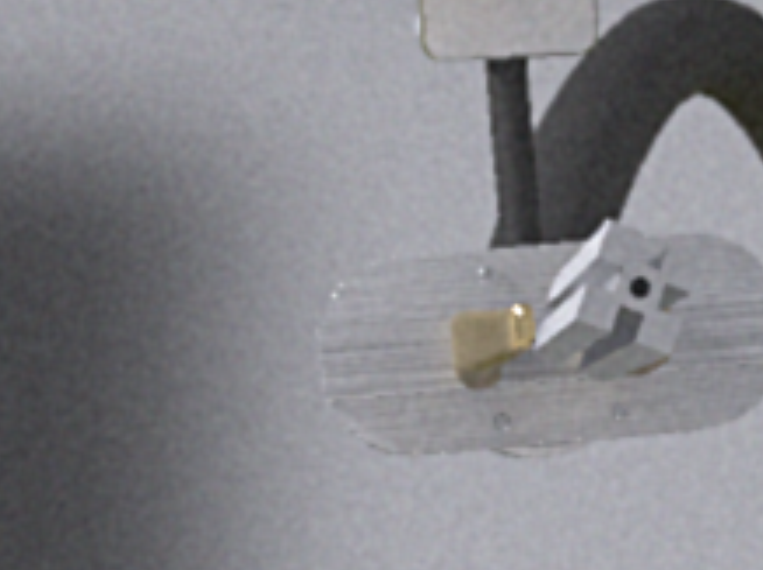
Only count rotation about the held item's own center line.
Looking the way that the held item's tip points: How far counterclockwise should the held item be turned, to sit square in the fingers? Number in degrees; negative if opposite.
-25
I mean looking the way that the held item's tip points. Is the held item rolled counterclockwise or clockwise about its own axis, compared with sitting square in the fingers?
Counterclockwise
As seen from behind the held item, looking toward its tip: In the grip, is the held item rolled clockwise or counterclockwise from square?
Counterclockwise
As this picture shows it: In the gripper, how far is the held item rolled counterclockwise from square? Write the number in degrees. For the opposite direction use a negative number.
-25
